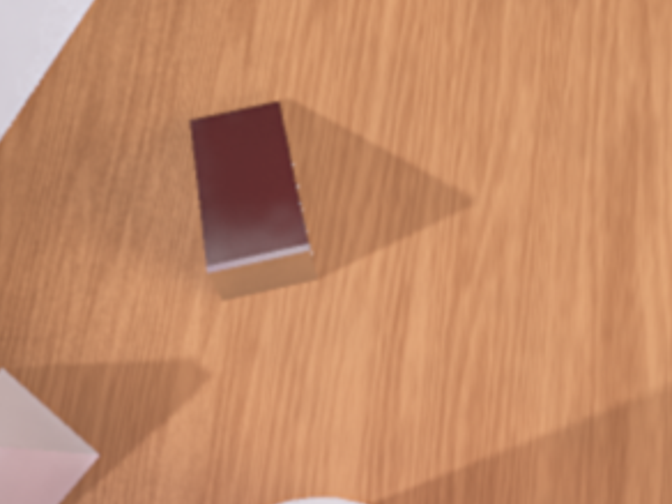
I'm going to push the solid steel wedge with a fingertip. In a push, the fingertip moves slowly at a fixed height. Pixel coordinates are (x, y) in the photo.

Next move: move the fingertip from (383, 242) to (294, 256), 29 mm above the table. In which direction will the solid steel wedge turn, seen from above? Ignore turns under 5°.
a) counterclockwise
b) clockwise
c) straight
b
